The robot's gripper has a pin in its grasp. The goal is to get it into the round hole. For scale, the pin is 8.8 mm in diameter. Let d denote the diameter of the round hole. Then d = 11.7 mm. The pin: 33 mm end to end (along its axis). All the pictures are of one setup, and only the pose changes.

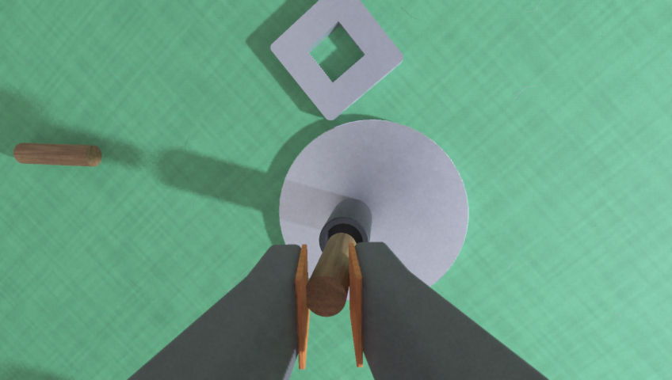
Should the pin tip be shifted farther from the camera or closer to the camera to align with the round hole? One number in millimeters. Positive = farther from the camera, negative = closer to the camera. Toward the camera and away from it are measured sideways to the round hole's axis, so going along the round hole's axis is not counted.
0
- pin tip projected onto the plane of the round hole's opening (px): [343, 241]

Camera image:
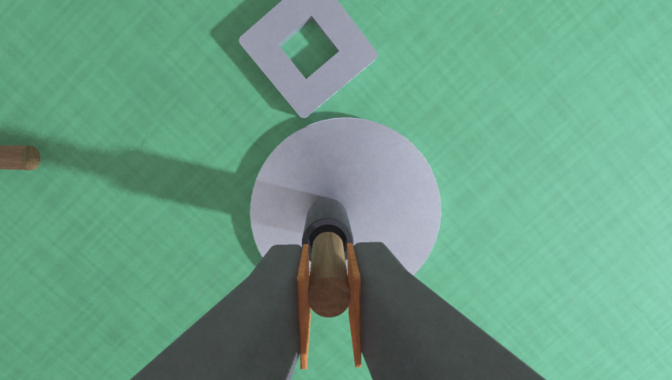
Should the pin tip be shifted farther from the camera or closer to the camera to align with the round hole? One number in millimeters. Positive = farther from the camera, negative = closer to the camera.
0
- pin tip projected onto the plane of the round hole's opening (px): [327, 243]
